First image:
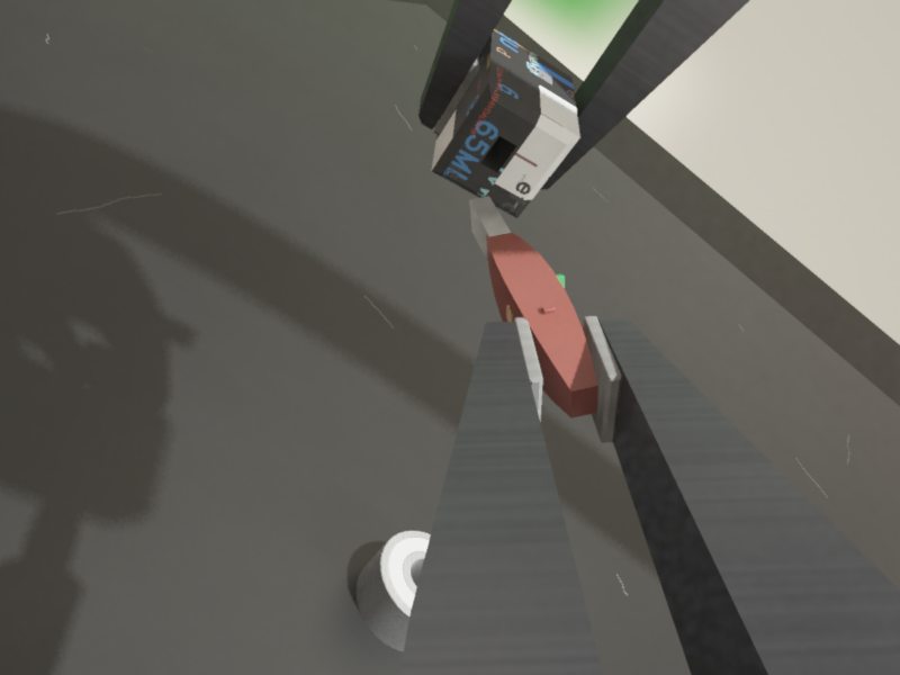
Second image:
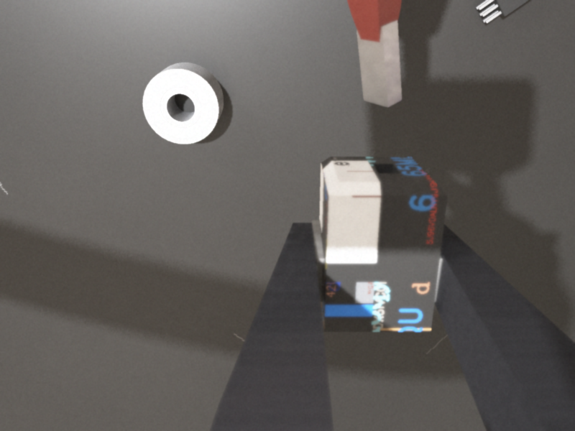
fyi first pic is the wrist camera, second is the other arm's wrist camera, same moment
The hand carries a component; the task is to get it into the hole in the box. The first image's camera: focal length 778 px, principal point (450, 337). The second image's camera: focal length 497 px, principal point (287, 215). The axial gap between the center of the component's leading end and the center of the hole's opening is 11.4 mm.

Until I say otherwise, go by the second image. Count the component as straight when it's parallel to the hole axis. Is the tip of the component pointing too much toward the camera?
No
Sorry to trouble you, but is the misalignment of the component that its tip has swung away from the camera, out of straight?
Yes
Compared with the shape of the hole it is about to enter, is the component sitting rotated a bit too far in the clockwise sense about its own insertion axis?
No
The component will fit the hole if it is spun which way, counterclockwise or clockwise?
clockwise
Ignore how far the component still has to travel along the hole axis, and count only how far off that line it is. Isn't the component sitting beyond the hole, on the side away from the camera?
Yes
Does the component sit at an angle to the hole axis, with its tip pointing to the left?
no
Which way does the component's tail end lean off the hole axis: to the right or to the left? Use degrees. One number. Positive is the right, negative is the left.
-8
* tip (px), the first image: (480, 213)
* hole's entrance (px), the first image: (498, 154)
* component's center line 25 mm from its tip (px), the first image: (519, 284)
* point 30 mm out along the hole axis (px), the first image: (495, 247)
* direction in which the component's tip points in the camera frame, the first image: [-0.21, -0.56, 0.80]
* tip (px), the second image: (382, 100)
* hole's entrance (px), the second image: (386, 168)
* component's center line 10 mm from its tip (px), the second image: (378, 47)
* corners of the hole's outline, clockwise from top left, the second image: (372, 163), (392, 163), (400, 173), (378, 173)
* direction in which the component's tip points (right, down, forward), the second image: [0.18, 0.81, 0.56]
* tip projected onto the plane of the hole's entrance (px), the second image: (378, 159)
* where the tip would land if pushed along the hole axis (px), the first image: (482, 180)
